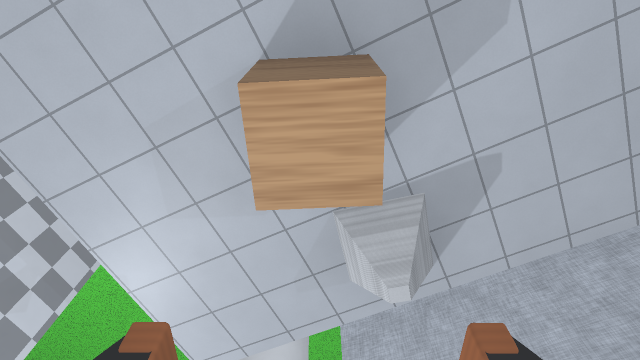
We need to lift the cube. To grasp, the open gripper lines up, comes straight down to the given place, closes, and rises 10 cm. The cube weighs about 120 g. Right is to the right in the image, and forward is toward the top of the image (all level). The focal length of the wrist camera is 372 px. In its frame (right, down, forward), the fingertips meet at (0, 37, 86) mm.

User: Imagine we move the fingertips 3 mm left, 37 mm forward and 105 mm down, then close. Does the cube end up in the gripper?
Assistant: Yes.
